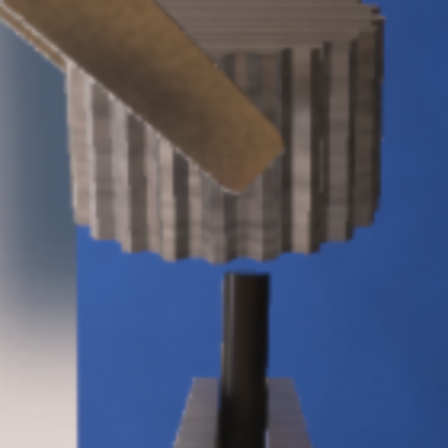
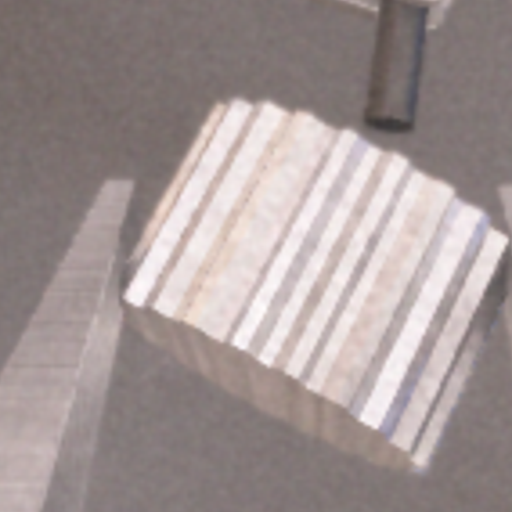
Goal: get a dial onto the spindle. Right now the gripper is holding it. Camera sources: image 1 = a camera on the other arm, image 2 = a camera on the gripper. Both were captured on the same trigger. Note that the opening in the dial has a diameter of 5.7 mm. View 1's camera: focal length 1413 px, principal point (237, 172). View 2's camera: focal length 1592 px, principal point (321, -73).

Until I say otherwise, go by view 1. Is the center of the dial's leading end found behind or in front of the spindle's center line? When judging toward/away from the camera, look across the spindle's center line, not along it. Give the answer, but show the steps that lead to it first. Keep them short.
View 1: leading end at (226, 202), spindle at (246, 272)
View 2: leading end at (364, 190), spindle at (388, 125)
Let g be the gap along the axis, d the offset away from view 1's camera, and s the offset to the right in view 1
s ≈ -2.6 mm
In view 1 it looks 7.9 mm out along the axis: 1.0 g + 0.08 d = 7.9
In view 2 it looks -1.6 mm across the axis (right is positive): 1.0 d + 0.06 s = -1.6
Solving: g = 8.0 mm, d = -1.4 mm
So: In front
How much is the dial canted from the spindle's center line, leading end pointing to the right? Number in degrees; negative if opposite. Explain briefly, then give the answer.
Leading end at (226, 202)
20 mm back along its center line: (224, 32)
If it were straight, that would be at (230, 27)
The difference has a component of 5.8 px to the left
At about 8.94 px/mm, that's 5.8 / 8.94 = 0.6 mm
Its rear end leans asin(0.6 / 20) = 2° that way, so its leading end points to the right
So: 2
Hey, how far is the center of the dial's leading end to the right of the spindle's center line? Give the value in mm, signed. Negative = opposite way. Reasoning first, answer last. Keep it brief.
Leading end at (226, 202), spindle at (246, 272)
Gap along the axis ≈ 8.0 mm
Pushed straight on, it lands at (224, 273)
Its miss has a component of 22.5 px to the left
Scale that way ≈ 8.7 px/mm
Offset = 22.5 / 8.7 = 2.6 mm
So: -2.6
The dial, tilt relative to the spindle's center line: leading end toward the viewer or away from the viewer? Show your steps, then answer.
If it were straight, the dial would be seen about 88° from end-on
It's seen about 69° from end-on
Its rear end leans 88 - 69 = 19° toward the viewer, so its leading end points away from the viewer
So: Away
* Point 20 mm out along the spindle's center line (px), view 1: (251, 99)
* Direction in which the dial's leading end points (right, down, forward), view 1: [0.01, 0.94, 0.34]
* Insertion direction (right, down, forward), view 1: [-0.03, 1.00, 0.01]
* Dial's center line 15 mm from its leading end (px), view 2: (296, 322)
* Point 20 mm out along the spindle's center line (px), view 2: (364, 314)
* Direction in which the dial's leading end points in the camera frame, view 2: [0.46, -0.81, 0.37]
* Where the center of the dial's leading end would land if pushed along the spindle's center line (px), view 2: (374, 116)
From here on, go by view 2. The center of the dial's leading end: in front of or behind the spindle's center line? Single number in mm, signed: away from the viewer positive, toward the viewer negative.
-2.5
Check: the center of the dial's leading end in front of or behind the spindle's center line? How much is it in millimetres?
2.5 mm in front
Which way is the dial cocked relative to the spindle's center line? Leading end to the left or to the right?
Right
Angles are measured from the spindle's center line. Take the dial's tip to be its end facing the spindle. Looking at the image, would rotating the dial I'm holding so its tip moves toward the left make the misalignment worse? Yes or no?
No
